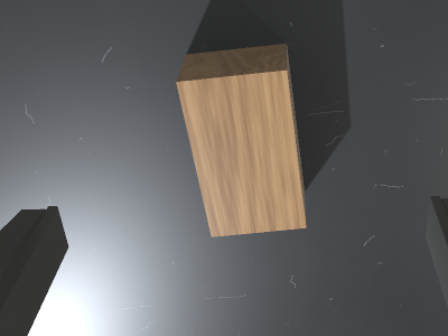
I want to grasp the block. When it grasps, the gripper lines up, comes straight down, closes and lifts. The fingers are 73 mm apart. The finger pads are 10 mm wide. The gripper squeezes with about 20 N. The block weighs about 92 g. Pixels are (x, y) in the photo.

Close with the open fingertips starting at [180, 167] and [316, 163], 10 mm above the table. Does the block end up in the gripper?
Yes.
